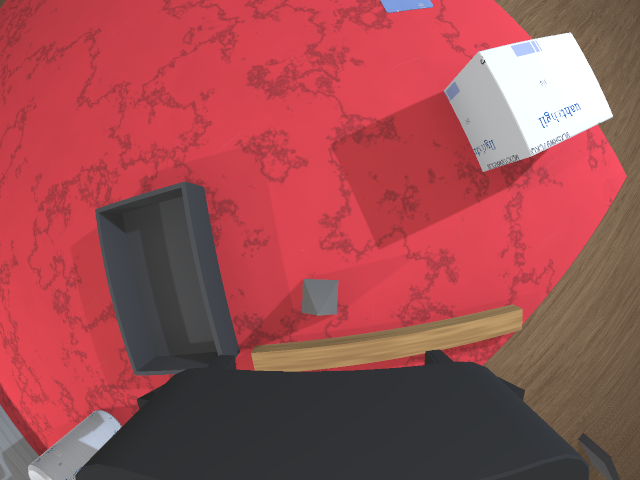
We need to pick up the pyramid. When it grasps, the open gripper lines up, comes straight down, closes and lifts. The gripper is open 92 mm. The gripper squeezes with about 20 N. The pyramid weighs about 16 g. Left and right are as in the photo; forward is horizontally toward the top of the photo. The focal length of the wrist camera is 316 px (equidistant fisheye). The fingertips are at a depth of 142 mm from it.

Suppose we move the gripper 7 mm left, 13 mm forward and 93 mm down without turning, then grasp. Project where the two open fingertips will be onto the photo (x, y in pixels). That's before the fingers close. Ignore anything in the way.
(260, 297) and (381, 295)

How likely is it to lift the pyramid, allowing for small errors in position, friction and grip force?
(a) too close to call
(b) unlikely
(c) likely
c

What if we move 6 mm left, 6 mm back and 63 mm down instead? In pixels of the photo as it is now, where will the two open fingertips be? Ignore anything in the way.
(253, 334) and (389, 331)

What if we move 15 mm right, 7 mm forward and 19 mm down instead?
(271, 342) and (440, 335)
